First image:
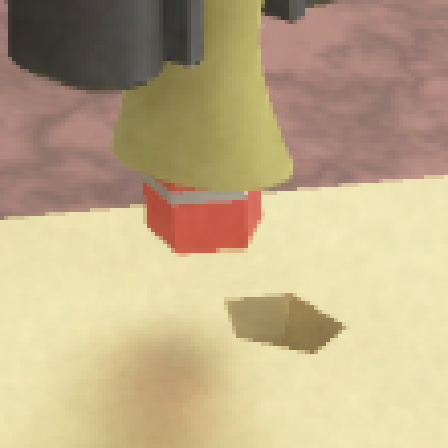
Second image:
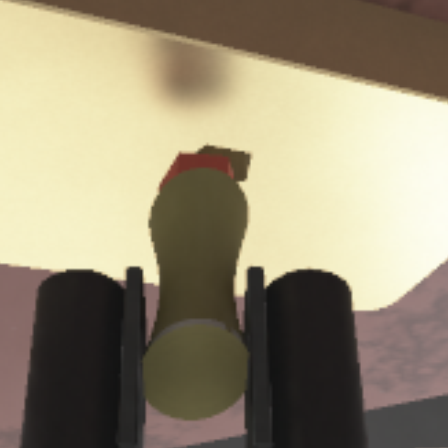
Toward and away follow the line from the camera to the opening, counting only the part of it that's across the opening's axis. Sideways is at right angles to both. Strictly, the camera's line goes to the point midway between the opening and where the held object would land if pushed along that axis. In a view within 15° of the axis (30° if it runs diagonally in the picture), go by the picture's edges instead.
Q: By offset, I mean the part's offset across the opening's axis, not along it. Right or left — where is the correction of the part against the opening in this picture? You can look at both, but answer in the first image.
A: Right
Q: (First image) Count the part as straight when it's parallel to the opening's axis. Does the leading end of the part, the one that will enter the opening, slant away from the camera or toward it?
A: toward
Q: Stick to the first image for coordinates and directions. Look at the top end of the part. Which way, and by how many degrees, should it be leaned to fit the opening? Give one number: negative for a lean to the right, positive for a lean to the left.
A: -11°
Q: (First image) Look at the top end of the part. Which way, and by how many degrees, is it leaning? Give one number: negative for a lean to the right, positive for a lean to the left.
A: +11°
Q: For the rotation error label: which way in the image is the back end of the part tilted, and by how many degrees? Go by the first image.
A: Left, 11°
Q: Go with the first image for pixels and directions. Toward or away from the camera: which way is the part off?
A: Away from the camera
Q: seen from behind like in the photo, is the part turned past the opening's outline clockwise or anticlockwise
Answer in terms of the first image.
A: anticlockwise
